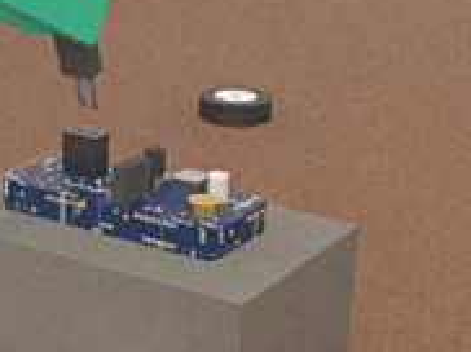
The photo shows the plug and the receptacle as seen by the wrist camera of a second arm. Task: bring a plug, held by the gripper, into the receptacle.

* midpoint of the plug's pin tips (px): (89, 106)
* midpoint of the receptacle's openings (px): (86, 131)
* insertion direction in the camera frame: [-0.03, 0.93, 0.37]
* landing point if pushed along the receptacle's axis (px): (88, 133)
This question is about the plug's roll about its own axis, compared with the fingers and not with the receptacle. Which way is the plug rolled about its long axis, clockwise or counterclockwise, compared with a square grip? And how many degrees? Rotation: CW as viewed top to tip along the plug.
Hard to tell from this view: somewhere between 10° clockwise and 45° counterclockwise. A closer look or another angle would help.
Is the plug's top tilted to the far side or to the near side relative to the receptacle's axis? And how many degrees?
Can't tell exactly from this view: probably between 34° to the near side and 5° to the near side. I'd look again from closer, or from another side.
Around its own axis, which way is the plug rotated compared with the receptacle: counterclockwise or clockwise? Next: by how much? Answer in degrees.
Unclear from this view: probably between 32° clockwise and 23° counterclockwise. A closer look or another angle would help.
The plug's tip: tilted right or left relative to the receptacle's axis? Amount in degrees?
10° right
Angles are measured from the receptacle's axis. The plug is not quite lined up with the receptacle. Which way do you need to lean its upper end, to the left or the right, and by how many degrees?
To the right, 10°
